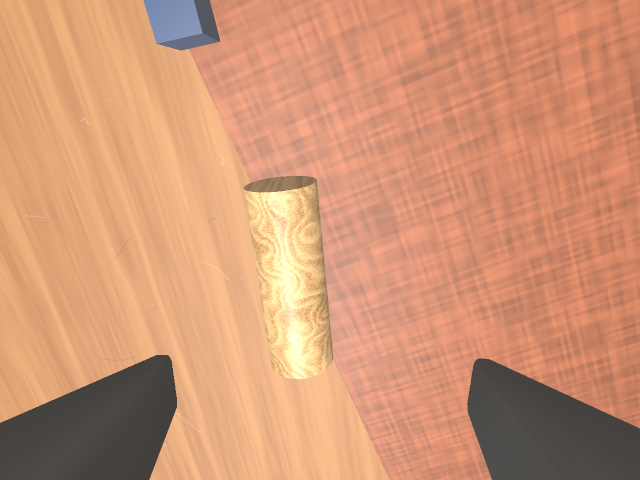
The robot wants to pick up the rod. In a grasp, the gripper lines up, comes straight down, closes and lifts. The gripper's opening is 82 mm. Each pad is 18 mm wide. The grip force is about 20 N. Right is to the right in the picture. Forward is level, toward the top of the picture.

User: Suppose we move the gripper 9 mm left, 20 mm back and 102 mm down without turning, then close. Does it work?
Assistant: Yes.

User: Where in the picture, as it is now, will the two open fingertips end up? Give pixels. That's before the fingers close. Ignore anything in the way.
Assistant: [227, 284] and [383, 285]

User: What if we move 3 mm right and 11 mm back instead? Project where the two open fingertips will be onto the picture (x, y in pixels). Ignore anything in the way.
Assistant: [188, 411] and [475, 415]

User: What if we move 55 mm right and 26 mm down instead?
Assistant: [363, 331] and [609, 334]

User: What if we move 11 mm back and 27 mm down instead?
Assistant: [204, 354] and [440, 357]

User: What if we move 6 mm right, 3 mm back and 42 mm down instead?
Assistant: [228, 313] and [447, 315]
